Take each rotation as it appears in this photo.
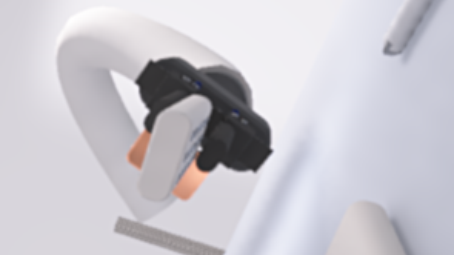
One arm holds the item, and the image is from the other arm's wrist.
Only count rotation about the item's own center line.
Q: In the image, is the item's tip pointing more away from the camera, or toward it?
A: toward
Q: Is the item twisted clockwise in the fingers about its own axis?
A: no
